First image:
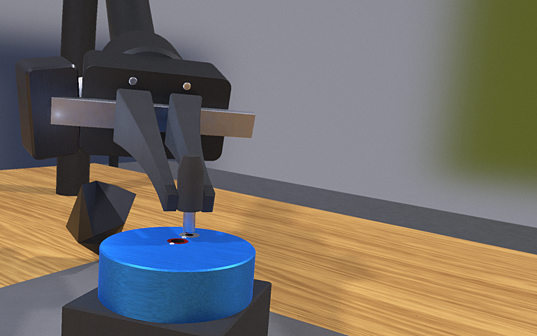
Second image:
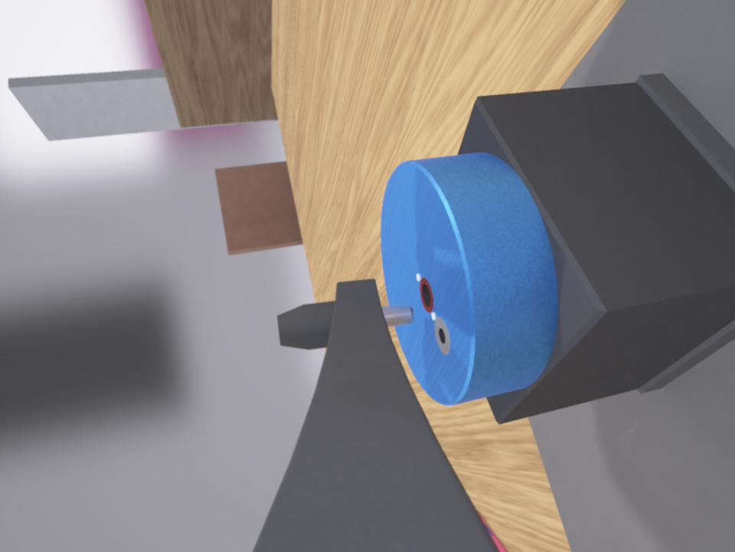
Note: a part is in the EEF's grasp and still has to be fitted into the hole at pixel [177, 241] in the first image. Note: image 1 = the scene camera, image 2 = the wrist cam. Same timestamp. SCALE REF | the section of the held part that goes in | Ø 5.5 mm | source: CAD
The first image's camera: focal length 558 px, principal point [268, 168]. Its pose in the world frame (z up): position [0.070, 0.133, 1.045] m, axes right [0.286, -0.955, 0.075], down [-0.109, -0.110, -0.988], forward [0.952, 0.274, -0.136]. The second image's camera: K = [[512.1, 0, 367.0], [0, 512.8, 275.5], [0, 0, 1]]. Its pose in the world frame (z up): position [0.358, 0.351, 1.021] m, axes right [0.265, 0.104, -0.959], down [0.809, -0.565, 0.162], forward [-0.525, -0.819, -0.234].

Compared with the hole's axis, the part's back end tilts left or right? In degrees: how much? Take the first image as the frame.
Left, 1°
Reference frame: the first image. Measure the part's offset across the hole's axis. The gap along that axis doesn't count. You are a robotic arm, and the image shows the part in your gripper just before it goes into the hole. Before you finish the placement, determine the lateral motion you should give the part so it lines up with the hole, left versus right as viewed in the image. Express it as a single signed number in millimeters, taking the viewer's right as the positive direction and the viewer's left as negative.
-4.8 mm
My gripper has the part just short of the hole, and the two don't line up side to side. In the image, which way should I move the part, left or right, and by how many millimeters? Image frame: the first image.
Left, 4.8 mm
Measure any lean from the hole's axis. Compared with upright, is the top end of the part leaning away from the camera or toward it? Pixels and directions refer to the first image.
toward
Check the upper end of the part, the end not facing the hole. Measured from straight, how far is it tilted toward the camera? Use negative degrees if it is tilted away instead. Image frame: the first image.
3°
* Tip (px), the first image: [188, 232]
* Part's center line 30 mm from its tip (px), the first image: [190, 167]
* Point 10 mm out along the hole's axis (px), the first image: [178, 219]
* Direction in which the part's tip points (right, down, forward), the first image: [-0.06, 0.98, 0.20]
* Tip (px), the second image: [411, 313]
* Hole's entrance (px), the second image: [426, 295]
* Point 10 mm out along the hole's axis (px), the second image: [390, 301]
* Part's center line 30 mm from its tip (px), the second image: [300, 327]
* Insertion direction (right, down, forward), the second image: [0.96, -0.16, 0.23]
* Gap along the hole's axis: 4.2 mm
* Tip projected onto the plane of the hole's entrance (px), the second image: [426, 310]
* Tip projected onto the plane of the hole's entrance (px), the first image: [188, 241]
